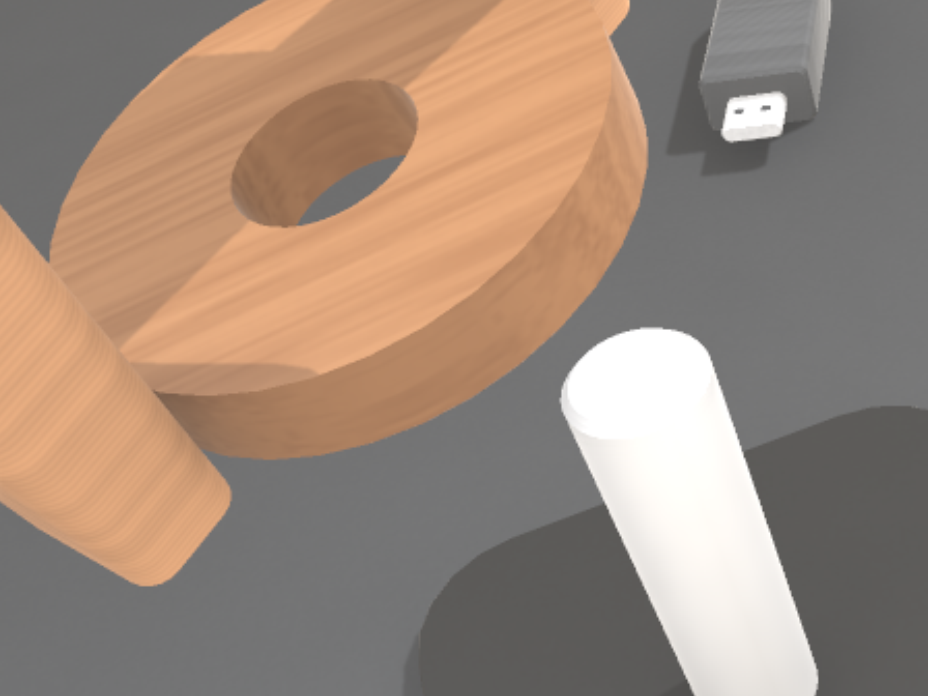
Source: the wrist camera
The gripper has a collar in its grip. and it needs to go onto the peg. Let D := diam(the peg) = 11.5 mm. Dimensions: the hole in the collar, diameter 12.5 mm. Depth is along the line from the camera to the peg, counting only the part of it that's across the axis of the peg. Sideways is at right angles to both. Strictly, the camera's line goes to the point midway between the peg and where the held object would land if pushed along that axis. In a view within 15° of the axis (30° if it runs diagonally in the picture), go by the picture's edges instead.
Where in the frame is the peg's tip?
(632, 374)

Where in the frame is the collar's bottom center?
(375, 224)

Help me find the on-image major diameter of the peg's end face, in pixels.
136 px

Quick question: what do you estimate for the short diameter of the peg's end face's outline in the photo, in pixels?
88 px

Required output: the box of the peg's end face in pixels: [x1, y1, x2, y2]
[567, 328, 698, 423]

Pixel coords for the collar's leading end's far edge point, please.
(313, 75)

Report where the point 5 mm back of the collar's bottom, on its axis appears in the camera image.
(335, 167)

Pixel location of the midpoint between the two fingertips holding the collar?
(353, 234)

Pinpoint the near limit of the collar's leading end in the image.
(453, 411)

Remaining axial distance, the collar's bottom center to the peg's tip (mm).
17.6 mm

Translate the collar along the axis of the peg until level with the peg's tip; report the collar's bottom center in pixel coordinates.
(477, 416)

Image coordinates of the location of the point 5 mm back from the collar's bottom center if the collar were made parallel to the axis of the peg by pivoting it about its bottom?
(341, 160)

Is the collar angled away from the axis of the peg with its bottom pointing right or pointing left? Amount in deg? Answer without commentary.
Right, 6°

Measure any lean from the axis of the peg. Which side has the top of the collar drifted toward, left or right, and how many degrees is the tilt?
Left, 6°
